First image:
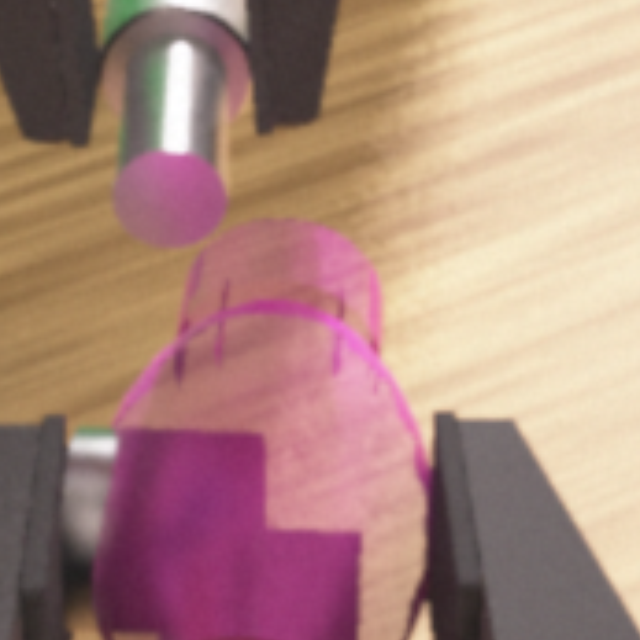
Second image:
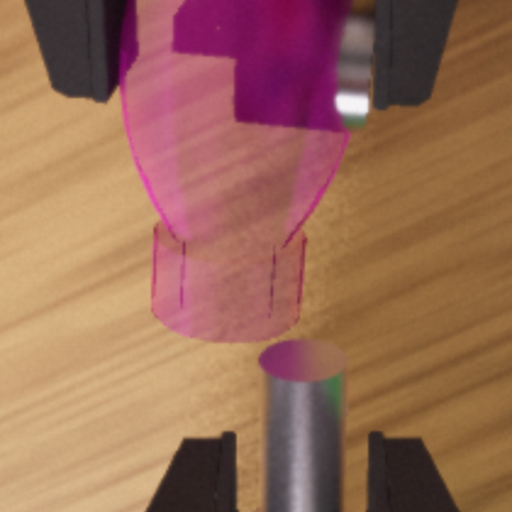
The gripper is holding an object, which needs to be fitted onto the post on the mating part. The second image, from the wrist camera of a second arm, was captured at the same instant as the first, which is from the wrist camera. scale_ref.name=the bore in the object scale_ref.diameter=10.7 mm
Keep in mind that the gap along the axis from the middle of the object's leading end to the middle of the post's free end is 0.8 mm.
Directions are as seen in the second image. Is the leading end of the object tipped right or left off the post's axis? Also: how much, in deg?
left, 4°

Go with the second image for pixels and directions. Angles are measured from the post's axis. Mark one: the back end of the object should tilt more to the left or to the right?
left

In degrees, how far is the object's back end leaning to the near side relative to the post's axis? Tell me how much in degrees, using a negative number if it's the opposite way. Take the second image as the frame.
0

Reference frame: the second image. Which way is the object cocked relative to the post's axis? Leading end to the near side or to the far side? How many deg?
0°

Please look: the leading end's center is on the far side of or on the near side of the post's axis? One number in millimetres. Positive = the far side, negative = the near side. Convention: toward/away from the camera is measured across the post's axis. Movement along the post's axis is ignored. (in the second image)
11

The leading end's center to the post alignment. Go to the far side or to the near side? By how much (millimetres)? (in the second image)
near side, 11 mm

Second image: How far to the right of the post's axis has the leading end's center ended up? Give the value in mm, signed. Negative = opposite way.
-9

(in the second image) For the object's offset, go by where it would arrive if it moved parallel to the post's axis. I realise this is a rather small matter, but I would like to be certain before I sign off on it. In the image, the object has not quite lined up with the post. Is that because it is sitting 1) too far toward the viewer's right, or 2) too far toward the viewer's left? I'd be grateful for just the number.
2
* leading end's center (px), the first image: [283, 300]
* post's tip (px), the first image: [169, 199]
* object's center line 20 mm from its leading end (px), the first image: [269, 442]
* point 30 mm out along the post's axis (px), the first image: [158, 409]
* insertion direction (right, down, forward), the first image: [-0.01, -0.49, 0.87]
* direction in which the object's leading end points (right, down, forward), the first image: [0.07, -0.50, 0.86]
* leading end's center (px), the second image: [225, 309]
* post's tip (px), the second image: [303, 359]
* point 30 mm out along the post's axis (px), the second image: [304, 98]
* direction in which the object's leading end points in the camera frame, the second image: [-0.08, 0.91, 0.40]
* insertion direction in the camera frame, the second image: [0.00, 0.91, 0.42]
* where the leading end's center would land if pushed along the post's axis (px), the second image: [225, 316]
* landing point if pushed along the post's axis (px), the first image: [283, 294]
